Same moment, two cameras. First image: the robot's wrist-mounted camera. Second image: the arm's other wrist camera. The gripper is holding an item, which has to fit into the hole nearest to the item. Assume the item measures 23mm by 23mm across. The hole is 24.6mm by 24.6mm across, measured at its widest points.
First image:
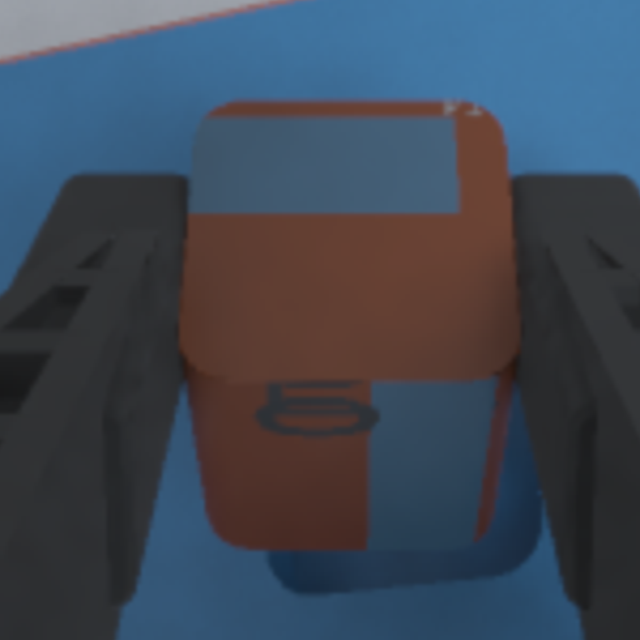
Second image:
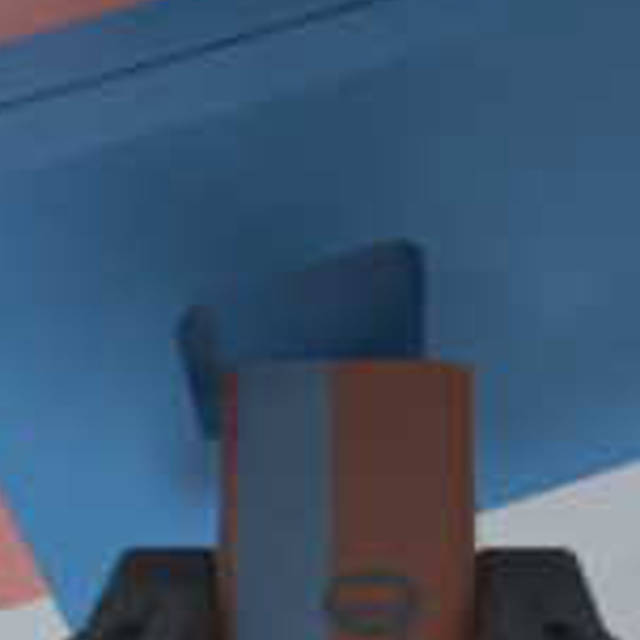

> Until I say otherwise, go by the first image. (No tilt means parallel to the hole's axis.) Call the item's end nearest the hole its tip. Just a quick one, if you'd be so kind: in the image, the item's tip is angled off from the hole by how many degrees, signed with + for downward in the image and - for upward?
+10.7°

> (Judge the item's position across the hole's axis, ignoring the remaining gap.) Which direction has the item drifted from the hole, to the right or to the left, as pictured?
It has drifted to the left.

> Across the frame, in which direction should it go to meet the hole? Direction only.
right

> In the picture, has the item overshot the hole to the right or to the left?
It has overshot to the left.

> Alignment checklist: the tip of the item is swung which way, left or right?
left

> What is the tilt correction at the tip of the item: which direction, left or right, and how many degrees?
Right, 19.4°
